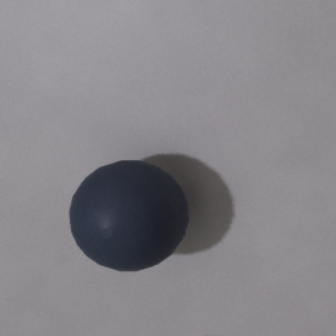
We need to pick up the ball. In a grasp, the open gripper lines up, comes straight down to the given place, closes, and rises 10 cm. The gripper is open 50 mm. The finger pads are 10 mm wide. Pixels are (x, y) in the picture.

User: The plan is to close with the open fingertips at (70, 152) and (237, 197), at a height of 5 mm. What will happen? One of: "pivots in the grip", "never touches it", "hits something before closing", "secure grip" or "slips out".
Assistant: secure grip
